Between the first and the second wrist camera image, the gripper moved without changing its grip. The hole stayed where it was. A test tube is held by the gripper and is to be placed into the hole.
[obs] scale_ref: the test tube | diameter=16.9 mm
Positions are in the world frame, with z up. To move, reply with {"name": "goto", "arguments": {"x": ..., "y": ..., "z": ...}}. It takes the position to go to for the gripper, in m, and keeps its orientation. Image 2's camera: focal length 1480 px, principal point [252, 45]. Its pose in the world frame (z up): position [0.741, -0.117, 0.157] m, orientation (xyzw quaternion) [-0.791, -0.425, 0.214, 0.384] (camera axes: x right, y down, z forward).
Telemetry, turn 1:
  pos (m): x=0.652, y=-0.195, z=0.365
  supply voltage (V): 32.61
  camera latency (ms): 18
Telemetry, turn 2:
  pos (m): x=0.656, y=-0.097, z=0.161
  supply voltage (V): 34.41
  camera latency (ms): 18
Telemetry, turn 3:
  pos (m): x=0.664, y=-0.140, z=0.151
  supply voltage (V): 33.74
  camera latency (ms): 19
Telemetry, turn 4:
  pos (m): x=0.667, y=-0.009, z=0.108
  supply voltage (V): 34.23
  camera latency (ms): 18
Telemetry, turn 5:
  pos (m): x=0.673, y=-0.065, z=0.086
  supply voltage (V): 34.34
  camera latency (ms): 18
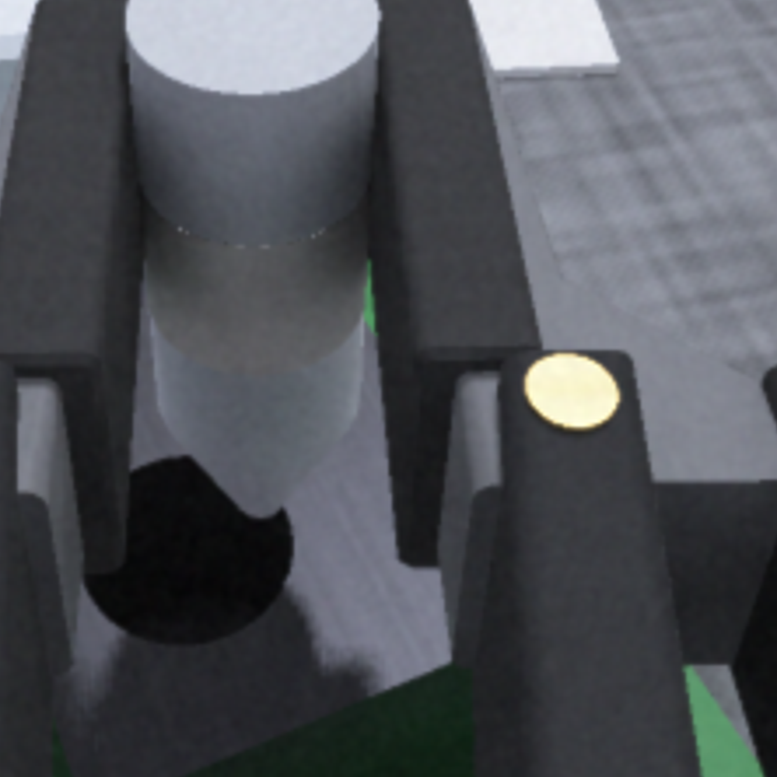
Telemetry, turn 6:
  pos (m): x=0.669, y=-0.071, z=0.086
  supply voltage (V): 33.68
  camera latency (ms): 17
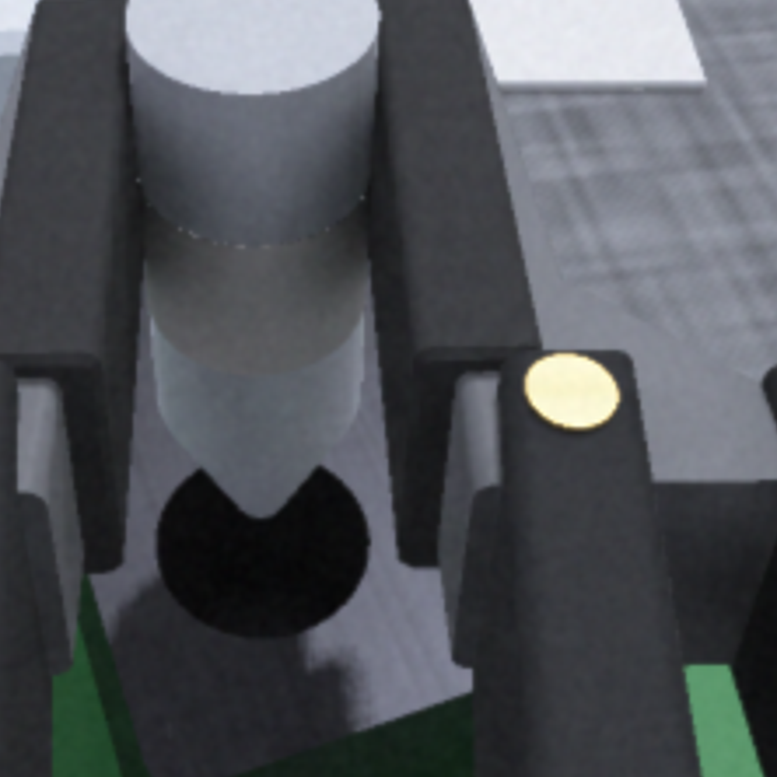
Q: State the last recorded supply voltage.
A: 33.68 V
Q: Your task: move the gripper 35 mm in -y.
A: {"name": "goto", "arguments": {"x": 0.669, "y": -0.106, "z": 0.086}}
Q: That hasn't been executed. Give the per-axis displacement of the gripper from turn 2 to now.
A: x=0.013, y=0.026, z=-0.075
